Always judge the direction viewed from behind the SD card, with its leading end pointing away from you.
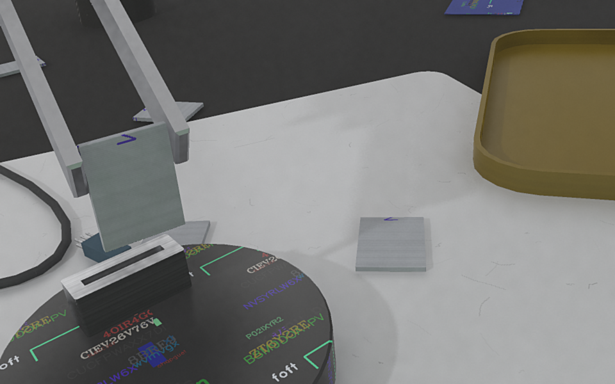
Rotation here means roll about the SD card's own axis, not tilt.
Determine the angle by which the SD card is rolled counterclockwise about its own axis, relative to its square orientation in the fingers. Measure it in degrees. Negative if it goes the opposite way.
3.9
